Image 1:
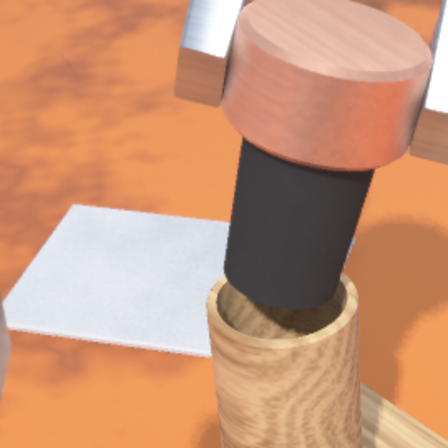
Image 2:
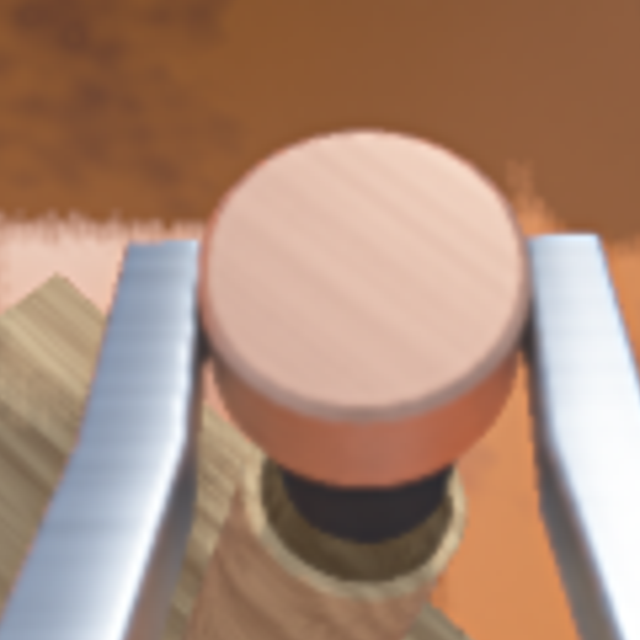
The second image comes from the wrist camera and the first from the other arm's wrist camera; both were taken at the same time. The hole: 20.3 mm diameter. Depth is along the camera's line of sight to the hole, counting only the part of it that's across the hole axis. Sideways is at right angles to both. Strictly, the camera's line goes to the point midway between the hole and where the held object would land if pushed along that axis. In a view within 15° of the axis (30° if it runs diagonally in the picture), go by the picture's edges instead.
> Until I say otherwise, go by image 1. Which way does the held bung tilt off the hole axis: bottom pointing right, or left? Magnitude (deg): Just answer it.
Left, 15°
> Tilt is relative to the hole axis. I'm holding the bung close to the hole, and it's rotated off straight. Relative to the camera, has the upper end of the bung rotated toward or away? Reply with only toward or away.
away
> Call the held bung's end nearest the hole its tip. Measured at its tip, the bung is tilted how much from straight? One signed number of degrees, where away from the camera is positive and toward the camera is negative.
-4°
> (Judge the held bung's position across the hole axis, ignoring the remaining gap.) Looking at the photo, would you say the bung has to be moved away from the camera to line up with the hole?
Yes
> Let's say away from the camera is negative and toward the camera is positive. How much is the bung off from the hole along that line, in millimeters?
+1 mm
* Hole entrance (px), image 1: (281, 298)
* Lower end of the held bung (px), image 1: (279, 277)
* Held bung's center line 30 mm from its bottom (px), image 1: (322, 95)
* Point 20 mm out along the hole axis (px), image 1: (273, 187)
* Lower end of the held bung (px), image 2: (366, 462)
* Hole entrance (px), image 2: (357, 493)
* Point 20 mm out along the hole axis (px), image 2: (406, 390)
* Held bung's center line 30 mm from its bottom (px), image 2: (364, 321)
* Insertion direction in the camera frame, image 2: [-0.24, 0.53, 0.81]
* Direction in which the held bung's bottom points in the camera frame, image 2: [0.00, 0.44, 0.90]
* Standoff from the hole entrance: 5 mm
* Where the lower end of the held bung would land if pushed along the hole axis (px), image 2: (355, 485)
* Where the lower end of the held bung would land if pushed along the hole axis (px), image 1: (281, 302)
